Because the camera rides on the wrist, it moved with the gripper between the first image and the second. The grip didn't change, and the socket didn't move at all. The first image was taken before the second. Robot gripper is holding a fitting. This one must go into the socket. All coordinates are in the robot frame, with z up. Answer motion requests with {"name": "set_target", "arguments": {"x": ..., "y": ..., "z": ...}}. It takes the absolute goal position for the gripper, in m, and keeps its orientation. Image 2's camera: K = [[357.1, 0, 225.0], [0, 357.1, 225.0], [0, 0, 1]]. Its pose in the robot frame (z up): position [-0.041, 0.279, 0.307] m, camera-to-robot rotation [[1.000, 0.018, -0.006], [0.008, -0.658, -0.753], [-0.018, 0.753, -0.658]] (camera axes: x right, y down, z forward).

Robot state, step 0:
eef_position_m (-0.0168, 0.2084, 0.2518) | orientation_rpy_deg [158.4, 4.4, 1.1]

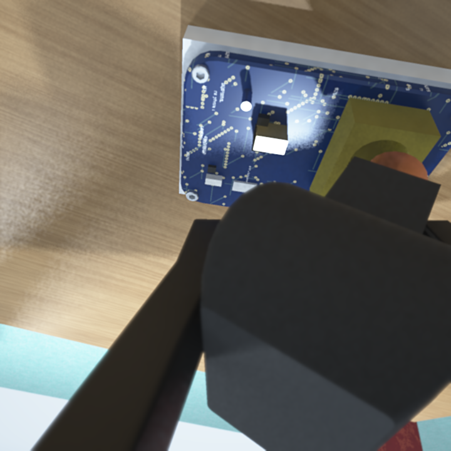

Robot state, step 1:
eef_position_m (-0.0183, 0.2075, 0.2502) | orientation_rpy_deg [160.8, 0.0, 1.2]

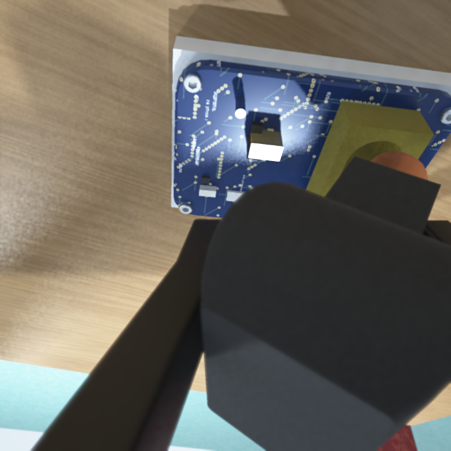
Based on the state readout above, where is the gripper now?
(-0.0183, 0.2075, 0.2502)
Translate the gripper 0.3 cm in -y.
{"name": "set_target", "arguments": {"x": -0.0183, "y": 0.2045, "z": 0.2502}}
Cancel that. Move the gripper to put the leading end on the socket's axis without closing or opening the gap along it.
{"name": "set_target", "arguments": {"x": -0.0191, "y": 0.1995, "z": 0.2502}}
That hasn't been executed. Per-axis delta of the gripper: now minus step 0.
(-0.0015, -0.0009, -0.0016)
